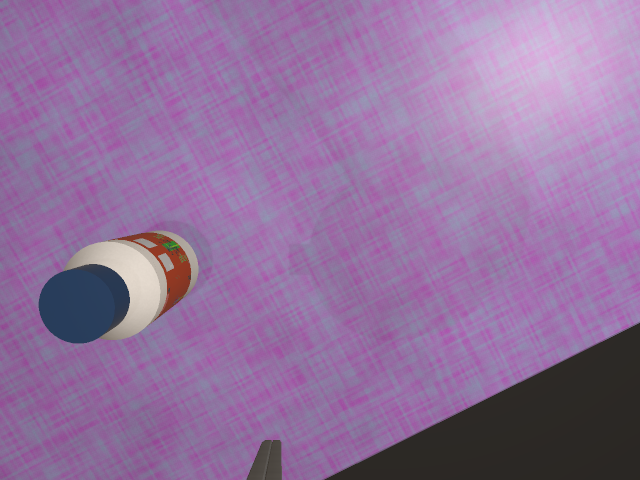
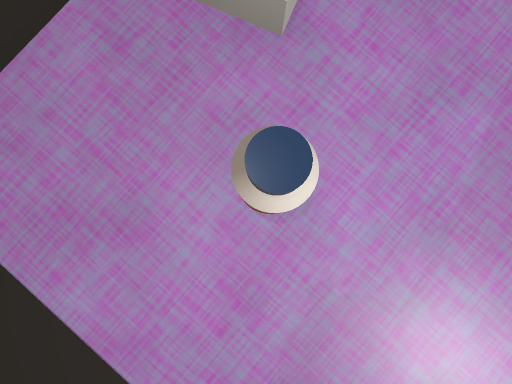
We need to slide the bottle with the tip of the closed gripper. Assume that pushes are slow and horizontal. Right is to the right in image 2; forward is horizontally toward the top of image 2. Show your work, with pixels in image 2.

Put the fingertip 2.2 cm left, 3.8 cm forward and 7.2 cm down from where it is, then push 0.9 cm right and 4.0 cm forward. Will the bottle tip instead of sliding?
Center of mass: (272, 174)
Path: (258, 258) to (278, 163)
The push is 8.3 cm up, and the edge of the base is 2.1 cm past the center of mass.
Tipping takes table friction over about 0.3, and most tables have more.
Answer: Yes
